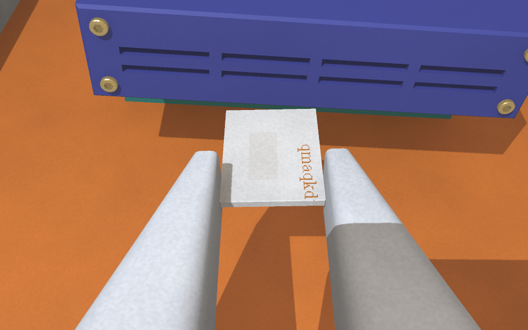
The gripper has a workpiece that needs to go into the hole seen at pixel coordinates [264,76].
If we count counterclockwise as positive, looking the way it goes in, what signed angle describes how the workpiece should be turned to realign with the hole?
-6°
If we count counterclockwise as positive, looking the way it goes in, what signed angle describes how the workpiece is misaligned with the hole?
6°
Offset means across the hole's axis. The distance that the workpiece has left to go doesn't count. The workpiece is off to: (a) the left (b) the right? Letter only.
b
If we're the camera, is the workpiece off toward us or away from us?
away from us
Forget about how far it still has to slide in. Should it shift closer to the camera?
Yes
